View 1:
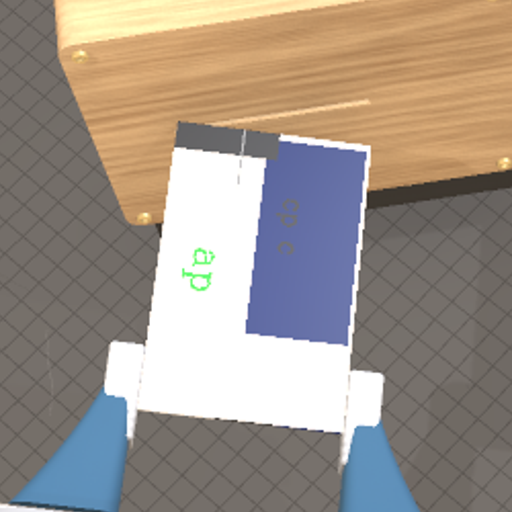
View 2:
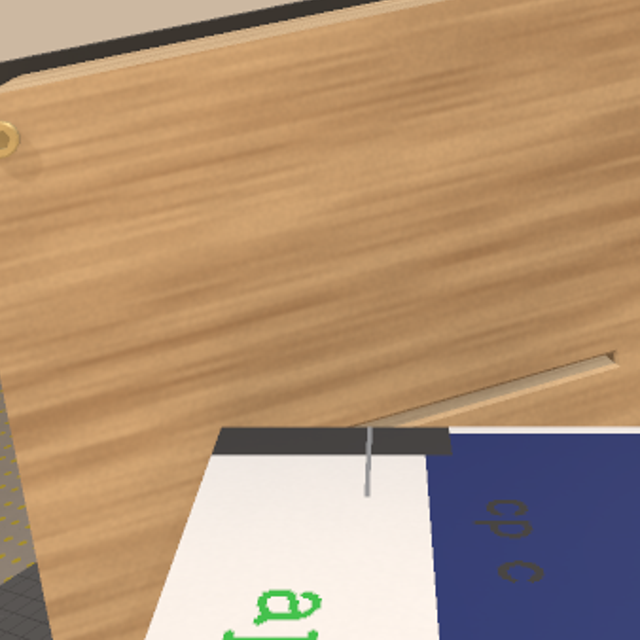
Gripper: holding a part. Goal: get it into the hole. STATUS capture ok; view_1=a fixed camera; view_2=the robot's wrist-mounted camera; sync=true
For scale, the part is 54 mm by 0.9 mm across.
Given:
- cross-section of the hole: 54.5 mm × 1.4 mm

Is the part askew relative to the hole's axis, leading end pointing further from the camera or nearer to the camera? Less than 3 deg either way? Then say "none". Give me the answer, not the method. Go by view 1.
none
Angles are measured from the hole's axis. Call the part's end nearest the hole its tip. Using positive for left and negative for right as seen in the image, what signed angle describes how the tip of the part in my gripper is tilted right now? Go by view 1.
-12°
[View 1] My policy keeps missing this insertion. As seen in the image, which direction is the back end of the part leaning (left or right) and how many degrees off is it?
Left, 12 degrees
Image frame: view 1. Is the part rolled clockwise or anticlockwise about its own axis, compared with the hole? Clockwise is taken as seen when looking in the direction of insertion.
Clockwise
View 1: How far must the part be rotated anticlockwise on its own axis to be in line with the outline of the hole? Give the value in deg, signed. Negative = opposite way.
+11
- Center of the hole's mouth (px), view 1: [271, 116]
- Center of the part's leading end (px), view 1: [274, 133]
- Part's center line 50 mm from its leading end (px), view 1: [255, 297]
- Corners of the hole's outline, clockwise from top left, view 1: [178, 129], [364, 100], [365, 103], [178, 131]
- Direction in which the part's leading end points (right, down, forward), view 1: [0.07, -0.90, 0.44]
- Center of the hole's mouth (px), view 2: [423, 414]
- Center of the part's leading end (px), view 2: [436, 430]
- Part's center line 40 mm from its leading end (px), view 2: [454, 607]
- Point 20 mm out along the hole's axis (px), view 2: [465, 475]
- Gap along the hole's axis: 5.7 mm
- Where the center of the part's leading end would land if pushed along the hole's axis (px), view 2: [425, 414]
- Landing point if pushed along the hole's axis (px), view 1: [272, 116]
